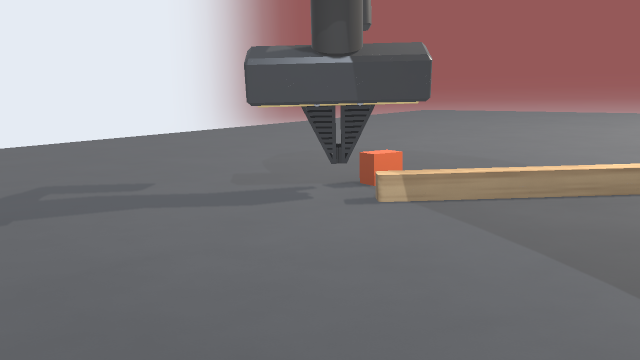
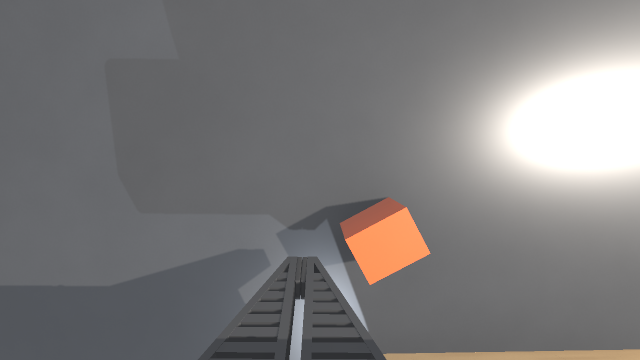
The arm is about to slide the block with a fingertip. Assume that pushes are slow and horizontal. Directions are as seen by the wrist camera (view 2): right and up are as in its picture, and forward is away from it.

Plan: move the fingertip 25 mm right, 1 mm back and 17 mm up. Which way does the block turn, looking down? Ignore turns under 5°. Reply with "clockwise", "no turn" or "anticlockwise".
clockwise

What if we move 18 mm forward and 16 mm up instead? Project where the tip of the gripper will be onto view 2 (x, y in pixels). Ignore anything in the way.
(305, 223)
